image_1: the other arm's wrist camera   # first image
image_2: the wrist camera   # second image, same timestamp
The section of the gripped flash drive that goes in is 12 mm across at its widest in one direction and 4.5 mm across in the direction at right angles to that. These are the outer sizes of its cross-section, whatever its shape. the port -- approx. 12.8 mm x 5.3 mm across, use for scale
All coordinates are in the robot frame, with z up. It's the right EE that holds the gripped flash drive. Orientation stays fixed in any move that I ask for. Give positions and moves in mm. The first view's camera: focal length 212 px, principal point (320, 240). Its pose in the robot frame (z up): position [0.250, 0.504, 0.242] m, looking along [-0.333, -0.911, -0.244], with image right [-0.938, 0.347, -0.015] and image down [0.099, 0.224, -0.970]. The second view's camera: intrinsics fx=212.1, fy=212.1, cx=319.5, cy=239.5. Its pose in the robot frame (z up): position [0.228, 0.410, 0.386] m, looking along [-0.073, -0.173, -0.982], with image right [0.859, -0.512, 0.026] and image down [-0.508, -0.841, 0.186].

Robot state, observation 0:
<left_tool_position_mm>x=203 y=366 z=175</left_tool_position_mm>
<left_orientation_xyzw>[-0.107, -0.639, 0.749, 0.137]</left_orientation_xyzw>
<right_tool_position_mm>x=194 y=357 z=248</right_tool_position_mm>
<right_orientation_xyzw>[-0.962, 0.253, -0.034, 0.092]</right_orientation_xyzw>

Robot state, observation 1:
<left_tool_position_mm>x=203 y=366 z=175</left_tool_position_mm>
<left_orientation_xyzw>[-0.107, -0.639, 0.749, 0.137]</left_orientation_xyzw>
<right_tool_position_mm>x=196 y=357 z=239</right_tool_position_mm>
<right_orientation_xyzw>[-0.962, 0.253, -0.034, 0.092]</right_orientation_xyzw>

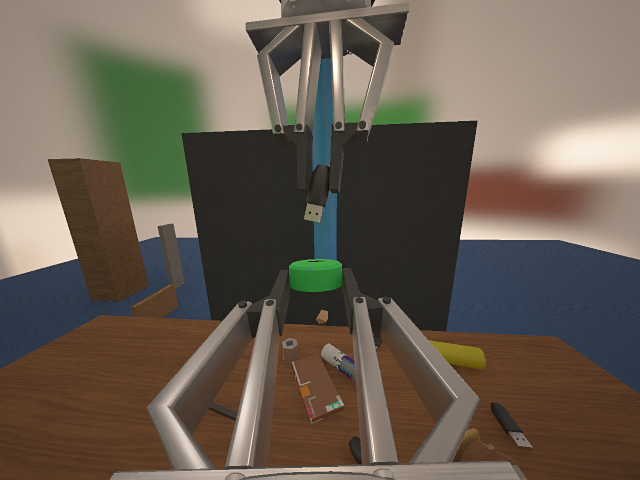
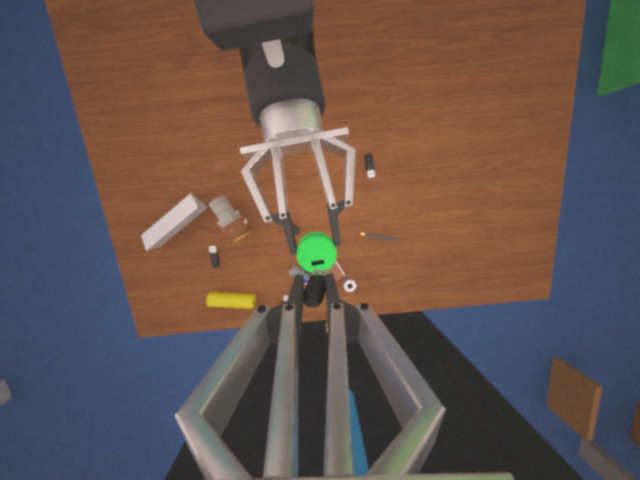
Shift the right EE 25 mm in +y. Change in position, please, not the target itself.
x=0 y=25 z=0
